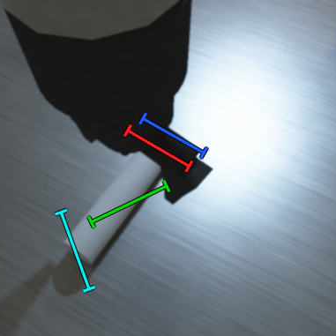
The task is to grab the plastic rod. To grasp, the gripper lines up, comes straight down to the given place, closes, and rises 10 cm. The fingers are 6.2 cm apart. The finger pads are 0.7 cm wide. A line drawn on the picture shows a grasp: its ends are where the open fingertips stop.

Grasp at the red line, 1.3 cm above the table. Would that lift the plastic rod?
Yes.
